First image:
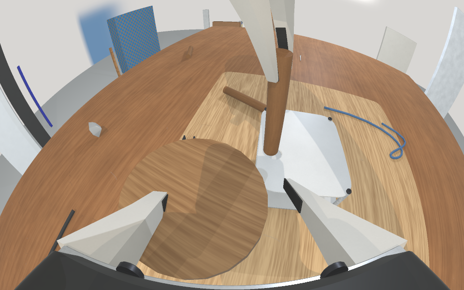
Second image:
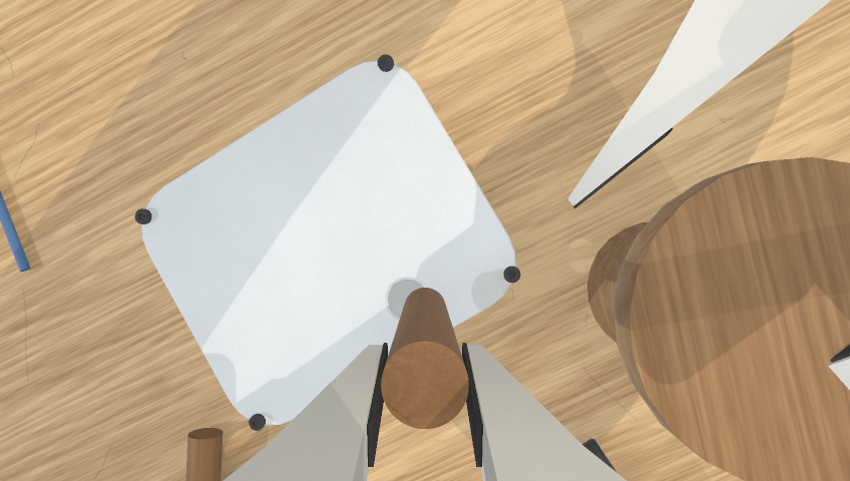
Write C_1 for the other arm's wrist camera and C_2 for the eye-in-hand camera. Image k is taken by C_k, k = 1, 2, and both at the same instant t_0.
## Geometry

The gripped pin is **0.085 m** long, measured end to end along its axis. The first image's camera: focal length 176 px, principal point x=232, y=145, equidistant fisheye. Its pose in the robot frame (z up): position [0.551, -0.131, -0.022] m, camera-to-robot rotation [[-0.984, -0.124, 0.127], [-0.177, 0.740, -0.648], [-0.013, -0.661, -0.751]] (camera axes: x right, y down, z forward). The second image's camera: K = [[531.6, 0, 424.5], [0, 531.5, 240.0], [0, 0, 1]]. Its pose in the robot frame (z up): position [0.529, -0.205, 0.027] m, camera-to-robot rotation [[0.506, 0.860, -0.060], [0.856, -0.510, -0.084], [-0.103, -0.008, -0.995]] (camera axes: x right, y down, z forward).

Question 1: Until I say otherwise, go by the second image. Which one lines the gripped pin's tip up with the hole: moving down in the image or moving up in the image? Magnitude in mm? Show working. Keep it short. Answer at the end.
Tip at x=424, y=308, hole at x=407, y=299
Gap along the axis ≈ 10.1 mm
Pushed straight in, it lands at x=428, y=304
Its miss has a component of 4.9 px down in the image
Scale that way ≈ 3.07 px/mm
Offset = 4.9 / 3.07 = 1.6 mm
=> 1.6 mm up
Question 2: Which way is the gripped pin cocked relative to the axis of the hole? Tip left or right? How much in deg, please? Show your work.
Tip at x=424, y=308
50 mm back along its center line: x=424, y=339
If it were straight, that would be at x=400, y=336
The difference has a component of 24.1 px right
At about 4.68 px/mm, that's 24.1 / 4.68 = 5.1 mm
Its back end leans asin(5.1 / 50) = 6° that way, so its tip points left
=> 6° left
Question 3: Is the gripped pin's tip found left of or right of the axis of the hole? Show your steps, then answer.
Tip at x=424, y=308, hole at x=407, y=299
Gap along the axis ≈ 10.1 mm
Pushed straight in, it lands at x=428, y=304
Its miss has a component of 20.8 px right
Scale that way ≈ 3.05 px/mm
Offset = 20.8 / 3.05 = 6.8 mm
=> right
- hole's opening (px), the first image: x=274, y=153
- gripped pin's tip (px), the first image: x=270, y=149
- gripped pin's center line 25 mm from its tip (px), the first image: x=273, y=129
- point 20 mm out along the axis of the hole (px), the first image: x=278, y=138
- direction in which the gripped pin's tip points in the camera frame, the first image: [0.09, 0.60, 0.79]
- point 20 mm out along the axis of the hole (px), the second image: x=398, y=306
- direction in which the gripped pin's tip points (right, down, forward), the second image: [0.00, 0.00, 1.00]
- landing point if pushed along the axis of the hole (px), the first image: x=268, y=156
